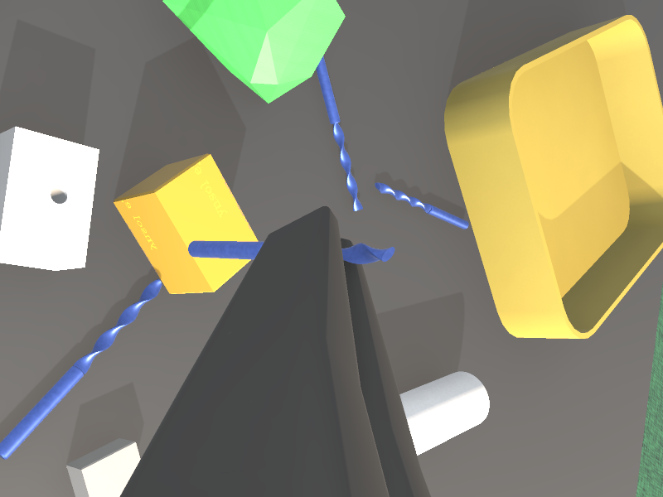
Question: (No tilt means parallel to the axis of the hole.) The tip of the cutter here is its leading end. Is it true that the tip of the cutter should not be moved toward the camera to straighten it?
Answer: No

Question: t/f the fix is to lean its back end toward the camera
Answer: false

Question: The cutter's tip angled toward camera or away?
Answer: away

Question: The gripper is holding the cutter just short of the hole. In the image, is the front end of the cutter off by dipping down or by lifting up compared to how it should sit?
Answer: up

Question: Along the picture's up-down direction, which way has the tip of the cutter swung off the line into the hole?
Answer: Upward

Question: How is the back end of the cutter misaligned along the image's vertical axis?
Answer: Tilted down

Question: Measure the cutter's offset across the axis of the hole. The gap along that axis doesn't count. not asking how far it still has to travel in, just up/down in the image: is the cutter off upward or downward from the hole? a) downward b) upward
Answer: a

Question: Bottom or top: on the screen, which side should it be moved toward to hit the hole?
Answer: top

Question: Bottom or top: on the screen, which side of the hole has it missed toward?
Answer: bottom

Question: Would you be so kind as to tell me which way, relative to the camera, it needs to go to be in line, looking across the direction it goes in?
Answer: Toward the camera

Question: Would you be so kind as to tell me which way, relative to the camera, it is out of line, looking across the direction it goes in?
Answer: Away from the camera
